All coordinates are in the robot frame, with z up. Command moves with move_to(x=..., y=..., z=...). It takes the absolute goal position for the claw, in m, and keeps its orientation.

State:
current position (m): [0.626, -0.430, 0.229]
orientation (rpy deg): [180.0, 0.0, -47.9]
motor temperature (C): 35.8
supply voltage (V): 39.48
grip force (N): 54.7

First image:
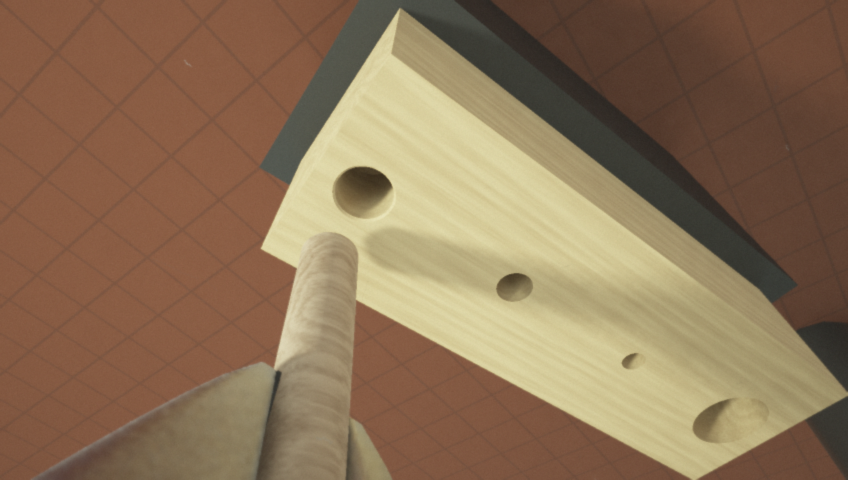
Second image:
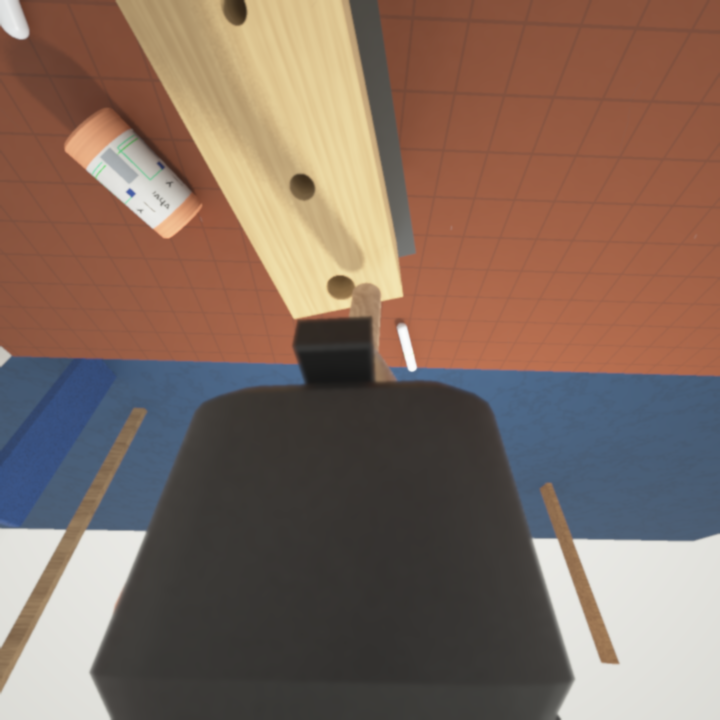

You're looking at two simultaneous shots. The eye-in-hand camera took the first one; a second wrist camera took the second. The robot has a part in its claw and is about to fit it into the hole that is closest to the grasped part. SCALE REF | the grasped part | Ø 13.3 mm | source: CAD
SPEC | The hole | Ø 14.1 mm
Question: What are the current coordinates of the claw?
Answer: [0.626, -0.430, 0.229]
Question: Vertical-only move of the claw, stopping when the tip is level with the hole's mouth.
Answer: move_to(x=0.626, y=-0.430, z=0.221)
